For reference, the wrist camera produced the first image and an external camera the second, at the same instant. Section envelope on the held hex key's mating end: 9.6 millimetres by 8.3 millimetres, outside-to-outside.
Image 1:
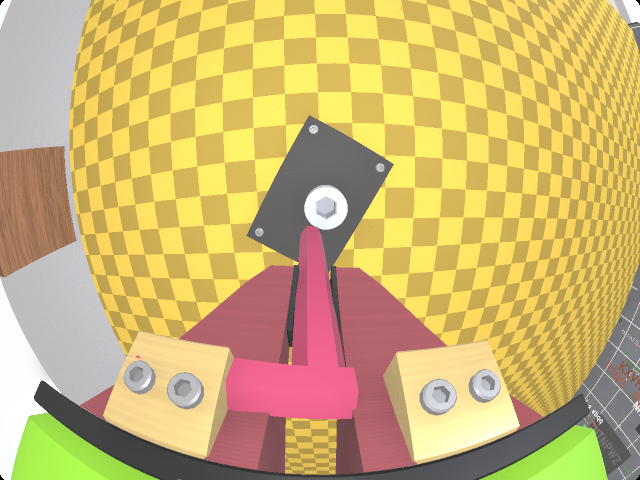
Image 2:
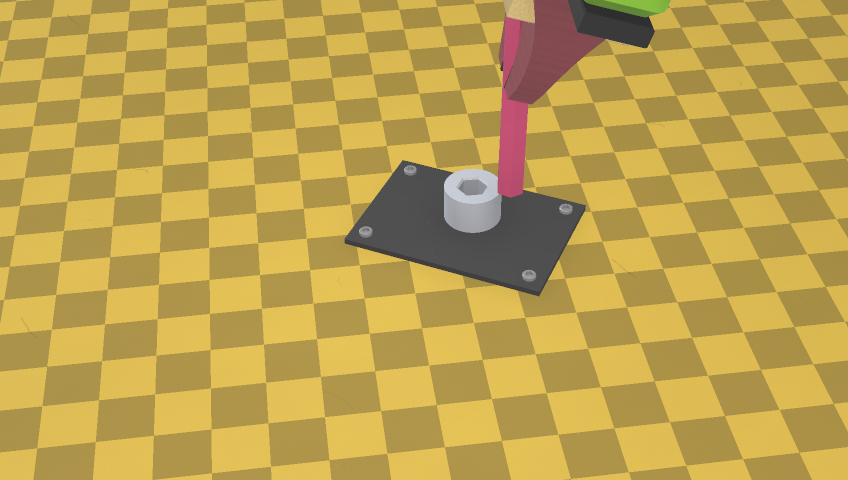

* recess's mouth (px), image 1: [326, 208]
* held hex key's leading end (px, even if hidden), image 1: [311, 234]
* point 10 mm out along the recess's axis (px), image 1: [326, 212]
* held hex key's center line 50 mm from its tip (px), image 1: [314, 290]
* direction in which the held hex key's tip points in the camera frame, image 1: [-0.05, -0.32, 0.95]
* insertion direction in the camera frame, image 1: [-0.01, -0.30, 0.95]
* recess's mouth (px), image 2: [472, 185]
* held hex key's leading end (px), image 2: [509, 190]
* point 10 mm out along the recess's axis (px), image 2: [473, 162]
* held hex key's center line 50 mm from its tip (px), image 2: [517, 59]
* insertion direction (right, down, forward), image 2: [0.01, 0.76, 0.64]
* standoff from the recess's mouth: 2.1 mm
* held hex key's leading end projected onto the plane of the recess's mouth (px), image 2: [509, 195]
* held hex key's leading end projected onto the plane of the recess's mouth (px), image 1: [311, 233]

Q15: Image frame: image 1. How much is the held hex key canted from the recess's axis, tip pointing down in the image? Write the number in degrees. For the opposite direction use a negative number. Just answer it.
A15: -1

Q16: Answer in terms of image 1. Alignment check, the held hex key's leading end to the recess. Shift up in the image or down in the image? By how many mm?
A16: up, 11.7 mm

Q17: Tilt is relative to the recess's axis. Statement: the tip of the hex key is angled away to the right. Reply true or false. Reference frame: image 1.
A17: false

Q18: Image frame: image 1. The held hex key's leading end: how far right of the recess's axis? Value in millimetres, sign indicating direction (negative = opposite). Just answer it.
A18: -6.8

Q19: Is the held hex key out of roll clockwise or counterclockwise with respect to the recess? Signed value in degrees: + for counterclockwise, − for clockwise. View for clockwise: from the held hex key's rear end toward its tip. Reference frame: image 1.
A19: +21
